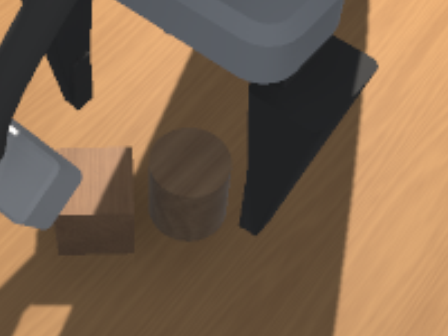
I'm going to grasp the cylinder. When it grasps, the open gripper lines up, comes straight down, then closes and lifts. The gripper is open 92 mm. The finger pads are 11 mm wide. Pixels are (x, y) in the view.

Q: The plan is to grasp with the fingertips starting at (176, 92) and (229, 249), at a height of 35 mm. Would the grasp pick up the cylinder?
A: Yes
